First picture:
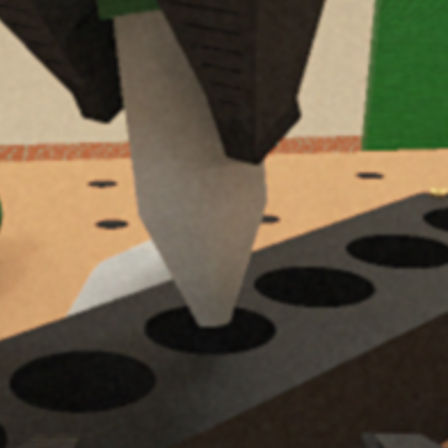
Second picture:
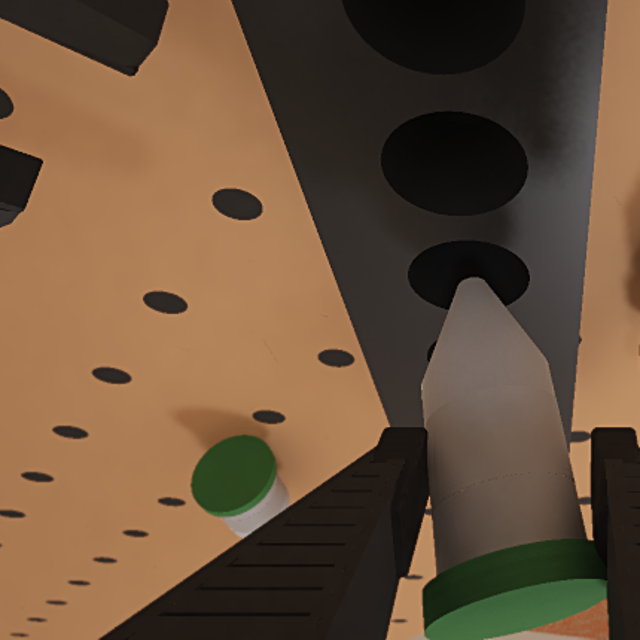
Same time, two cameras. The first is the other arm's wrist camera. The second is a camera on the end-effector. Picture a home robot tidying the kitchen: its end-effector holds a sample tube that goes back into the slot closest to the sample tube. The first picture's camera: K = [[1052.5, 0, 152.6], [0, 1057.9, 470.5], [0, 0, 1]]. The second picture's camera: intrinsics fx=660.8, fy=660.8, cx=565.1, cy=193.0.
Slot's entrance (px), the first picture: (209, 328)
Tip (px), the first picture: (214, 321)
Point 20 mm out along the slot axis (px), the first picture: (212, 224)
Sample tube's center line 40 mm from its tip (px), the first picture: (191, 100)
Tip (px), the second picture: (472, 286)
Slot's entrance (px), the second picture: (469, 278)
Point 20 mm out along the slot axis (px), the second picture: (463, 365)
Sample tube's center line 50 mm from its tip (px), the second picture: (510, 539)
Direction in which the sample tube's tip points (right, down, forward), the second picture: [-0.22, -0.72, 0.66]
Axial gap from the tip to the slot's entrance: 1 mm
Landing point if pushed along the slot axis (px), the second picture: (472, 283)
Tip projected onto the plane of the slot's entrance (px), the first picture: (214, 325)
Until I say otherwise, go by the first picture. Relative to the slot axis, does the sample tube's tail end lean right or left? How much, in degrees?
Left, 7°
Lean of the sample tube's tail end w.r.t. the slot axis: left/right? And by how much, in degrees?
Left, 7°
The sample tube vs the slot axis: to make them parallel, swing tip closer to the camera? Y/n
No
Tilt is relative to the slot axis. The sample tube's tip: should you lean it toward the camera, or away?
away
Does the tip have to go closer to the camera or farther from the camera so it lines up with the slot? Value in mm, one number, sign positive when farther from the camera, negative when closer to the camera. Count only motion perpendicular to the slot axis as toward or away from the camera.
-2
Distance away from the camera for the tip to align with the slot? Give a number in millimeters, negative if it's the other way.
-2
